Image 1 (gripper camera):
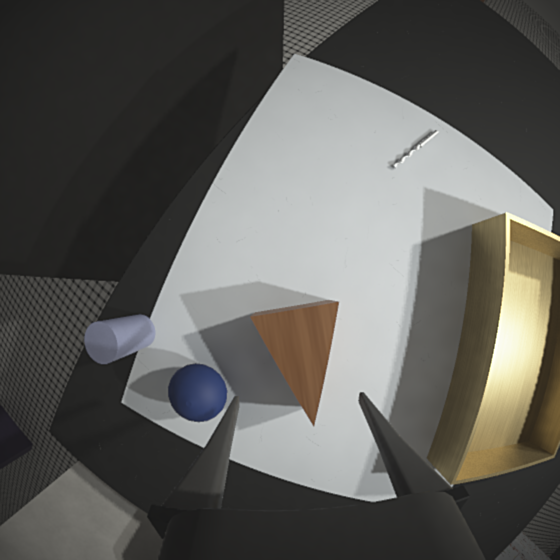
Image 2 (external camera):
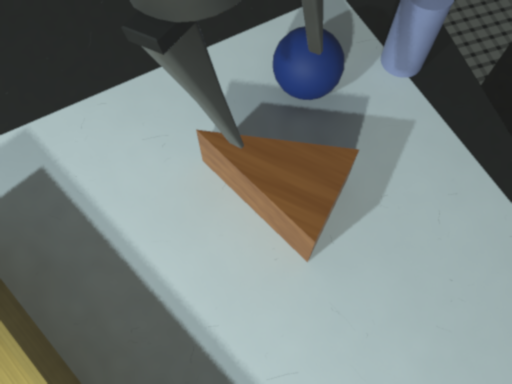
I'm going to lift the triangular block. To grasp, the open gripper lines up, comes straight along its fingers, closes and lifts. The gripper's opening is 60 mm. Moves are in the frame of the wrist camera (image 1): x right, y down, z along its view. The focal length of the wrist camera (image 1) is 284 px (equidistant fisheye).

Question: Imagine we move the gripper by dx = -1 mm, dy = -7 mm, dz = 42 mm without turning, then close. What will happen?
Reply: The fingers miss it, and close on air.
